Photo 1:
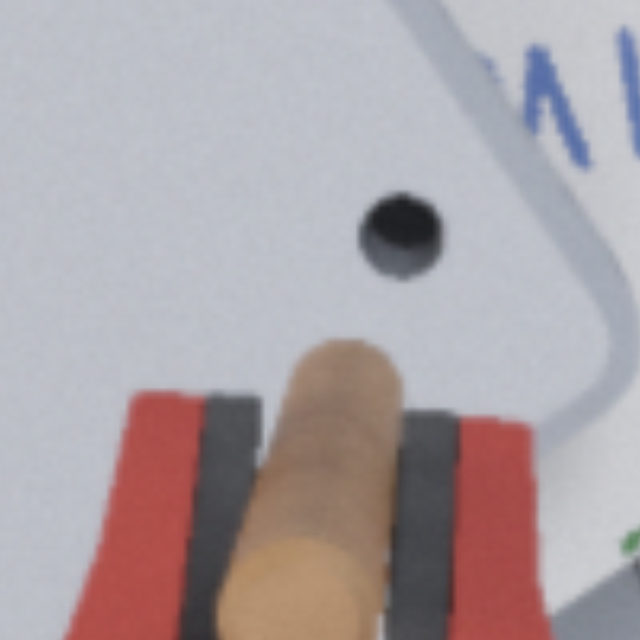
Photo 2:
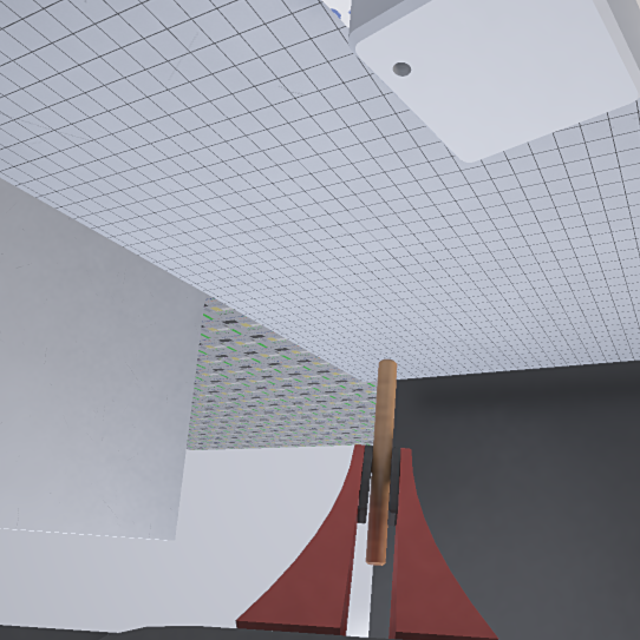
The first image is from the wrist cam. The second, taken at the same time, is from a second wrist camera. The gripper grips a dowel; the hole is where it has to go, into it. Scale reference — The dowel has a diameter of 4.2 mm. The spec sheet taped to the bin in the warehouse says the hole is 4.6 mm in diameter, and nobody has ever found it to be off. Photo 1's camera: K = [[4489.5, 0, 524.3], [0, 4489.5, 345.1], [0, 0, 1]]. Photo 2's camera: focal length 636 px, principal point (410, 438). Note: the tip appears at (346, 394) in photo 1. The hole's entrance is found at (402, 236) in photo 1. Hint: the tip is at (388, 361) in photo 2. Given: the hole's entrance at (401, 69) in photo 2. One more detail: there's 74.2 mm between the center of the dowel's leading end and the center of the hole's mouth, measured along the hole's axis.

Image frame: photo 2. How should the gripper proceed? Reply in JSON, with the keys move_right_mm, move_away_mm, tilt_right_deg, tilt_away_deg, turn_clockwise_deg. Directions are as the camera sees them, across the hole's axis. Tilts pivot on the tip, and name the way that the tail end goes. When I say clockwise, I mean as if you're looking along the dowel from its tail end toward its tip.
{"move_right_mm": -1.1, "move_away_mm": -0.9, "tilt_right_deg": 0, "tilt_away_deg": 0, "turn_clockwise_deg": 0}
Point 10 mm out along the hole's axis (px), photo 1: (399, 254)
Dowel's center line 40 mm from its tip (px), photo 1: (305, 589)
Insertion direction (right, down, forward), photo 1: [-0.01, -0.11, 0.99]
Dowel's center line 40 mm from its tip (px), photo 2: (376, 541)
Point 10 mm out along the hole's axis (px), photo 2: (399, 105)
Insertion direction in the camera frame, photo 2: [0.05, -0.98, 0.19]
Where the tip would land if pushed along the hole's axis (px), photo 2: (406, 72)
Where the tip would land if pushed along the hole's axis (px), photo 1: (382, 216)

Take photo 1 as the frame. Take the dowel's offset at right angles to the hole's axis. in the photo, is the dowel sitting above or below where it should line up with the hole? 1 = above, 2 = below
1
